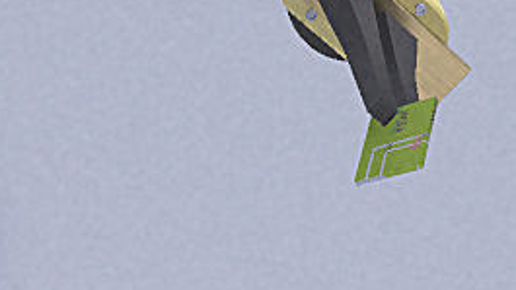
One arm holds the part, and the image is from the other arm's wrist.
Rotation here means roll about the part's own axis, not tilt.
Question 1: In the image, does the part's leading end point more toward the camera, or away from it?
Toward
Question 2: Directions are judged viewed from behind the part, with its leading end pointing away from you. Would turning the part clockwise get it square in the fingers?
Yes
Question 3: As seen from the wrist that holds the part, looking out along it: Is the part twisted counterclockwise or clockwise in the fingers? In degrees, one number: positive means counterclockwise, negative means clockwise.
21.1
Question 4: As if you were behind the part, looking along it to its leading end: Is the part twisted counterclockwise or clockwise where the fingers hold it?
Counterclockwise
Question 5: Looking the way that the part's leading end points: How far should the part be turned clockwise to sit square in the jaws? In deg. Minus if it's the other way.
21.1
